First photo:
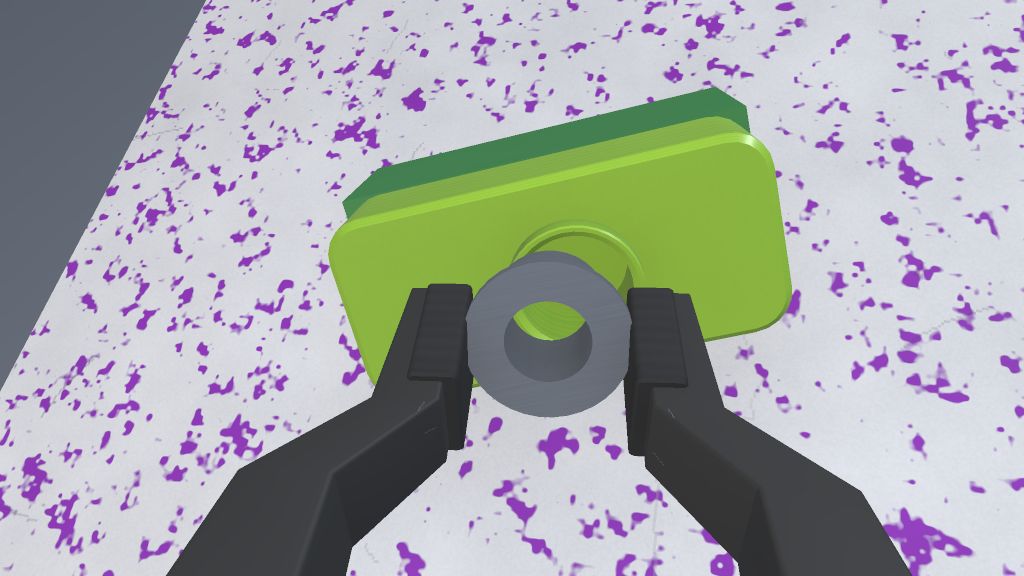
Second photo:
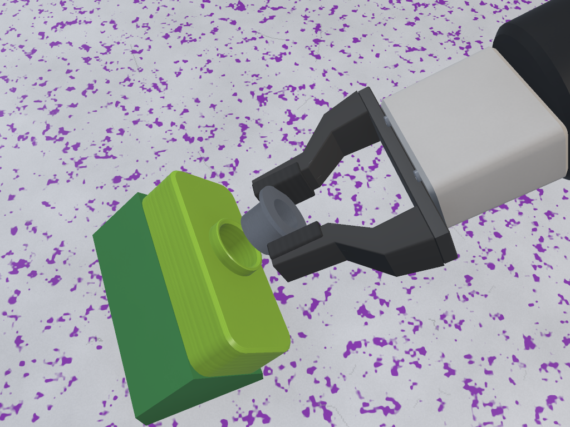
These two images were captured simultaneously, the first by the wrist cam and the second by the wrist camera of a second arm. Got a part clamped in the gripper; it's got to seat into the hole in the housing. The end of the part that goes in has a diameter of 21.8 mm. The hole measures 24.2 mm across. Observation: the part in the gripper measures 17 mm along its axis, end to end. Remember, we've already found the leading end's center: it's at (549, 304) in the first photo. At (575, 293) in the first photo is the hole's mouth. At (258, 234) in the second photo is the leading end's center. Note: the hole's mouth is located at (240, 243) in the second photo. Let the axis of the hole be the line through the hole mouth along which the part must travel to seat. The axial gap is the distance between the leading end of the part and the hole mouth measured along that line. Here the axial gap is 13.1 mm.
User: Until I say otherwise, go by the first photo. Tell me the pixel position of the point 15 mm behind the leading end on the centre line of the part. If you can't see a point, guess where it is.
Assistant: (548, 337)
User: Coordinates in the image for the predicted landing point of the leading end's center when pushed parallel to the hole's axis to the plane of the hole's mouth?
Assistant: (551, 280)
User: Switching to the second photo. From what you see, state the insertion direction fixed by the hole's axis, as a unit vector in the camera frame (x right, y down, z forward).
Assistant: [-0.73, 0.56, 0.39]
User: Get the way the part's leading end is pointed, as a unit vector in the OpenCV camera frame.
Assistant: [-0.74, 0.56, 0.38]
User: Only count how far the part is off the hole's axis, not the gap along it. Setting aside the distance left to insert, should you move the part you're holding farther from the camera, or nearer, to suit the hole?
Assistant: Farther
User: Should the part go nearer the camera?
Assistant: No
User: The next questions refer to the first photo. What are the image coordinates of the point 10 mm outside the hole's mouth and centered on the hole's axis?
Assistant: (576, 311)
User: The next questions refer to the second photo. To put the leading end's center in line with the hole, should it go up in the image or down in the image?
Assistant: Up
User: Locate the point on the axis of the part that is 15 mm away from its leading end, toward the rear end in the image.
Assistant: (282, 215)
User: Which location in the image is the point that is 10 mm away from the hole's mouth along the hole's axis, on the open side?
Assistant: (255, 231)
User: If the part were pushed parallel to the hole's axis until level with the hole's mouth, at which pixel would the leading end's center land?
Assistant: (238, 250)
